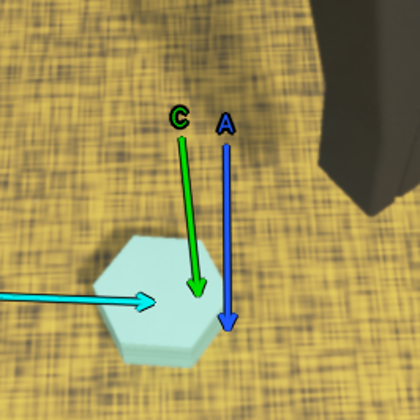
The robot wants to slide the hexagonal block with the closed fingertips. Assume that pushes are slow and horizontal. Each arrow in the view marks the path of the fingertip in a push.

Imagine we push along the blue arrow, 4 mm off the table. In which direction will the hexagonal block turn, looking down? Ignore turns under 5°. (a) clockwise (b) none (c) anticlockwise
a
